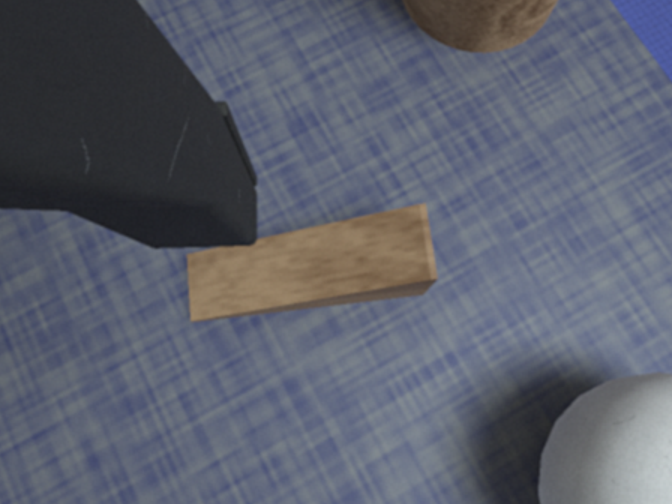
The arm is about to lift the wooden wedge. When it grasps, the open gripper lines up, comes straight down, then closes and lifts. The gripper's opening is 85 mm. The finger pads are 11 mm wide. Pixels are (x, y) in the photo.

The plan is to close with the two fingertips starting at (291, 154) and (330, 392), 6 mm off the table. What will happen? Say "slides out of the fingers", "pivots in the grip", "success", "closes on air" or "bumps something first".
success
